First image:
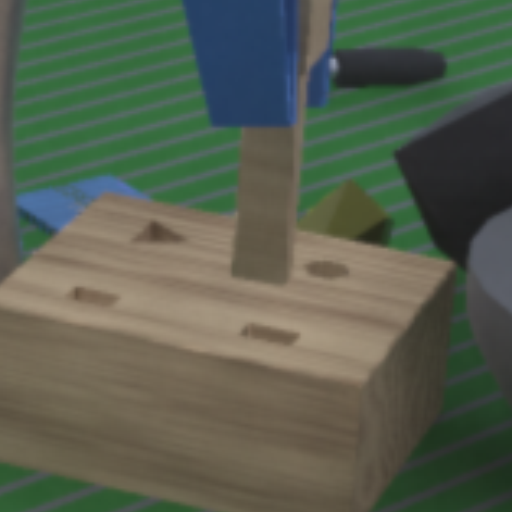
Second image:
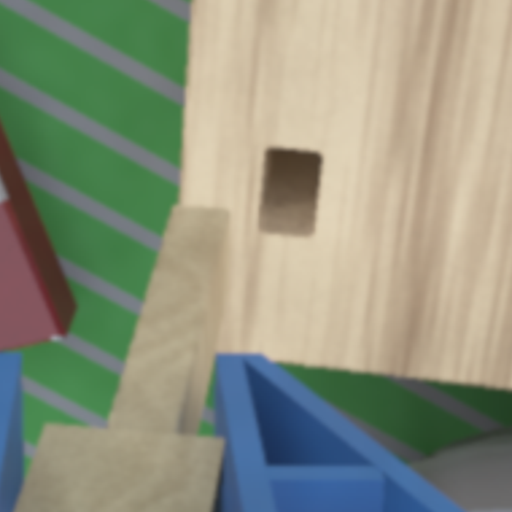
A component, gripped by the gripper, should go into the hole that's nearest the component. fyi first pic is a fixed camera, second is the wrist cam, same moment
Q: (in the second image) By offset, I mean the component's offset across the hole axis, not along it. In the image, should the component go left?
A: No

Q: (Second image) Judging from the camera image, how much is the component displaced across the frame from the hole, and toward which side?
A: 6.4 mm toward the left

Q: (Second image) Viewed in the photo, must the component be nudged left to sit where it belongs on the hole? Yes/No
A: No

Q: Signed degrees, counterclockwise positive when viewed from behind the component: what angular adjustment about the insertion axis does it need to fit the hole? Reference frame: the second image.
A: -3

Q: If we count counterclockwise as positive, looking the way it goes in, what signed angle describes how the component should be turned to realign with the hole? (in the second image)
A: -3°

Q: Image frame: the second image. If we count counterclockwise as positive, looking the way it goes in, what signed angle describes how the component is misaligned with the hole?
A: 3°
